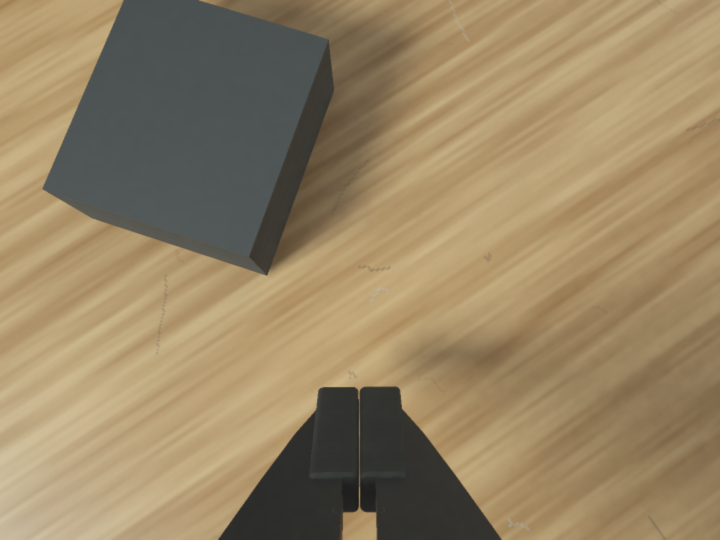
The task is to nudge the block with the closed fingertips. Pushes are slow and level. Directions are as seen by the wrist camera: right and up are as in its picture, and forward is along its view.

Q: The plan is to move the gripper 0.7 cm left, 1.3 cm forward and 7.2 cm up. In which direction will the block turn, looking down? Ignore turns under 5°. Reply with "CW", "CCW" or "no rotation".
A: CCW
